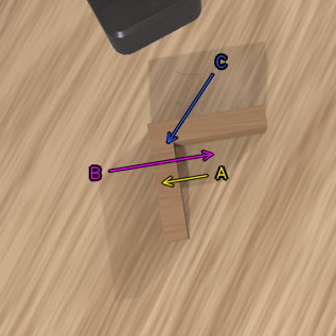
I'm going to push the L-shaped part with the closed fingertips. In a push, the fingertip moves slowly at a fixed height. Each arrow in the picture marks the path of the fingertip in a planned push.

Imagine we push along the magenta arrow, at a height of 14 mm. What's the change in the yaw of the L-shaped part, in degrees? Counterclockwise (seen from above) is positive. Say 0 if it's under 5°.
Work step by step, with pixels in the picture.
The push goes from (109, 171) to (211, 154).
In the picture, it goes mostly right.
The center of mass is at (191, 157).
The push's line passes through the center of mass.
Pushing right, through the center of mass, slides it with almost no turn.
Answer: 0
